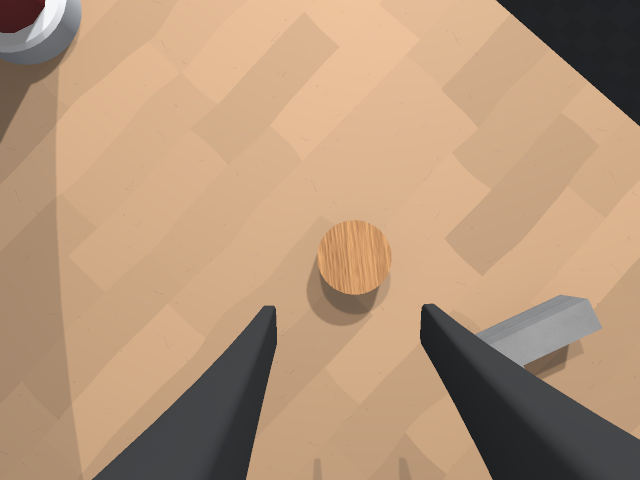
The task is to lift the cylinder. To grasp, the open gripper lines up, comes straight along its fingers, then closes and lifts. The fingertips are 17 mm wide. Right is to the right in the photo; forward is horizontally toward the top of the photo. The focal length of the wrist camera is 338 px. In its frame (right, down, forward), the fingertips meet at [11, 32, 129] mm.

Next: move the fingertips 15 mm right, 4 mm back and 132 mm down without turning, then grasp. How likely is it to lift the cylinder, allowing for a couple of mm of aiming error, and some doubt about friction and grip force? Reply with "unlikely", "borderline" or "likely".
unlikely
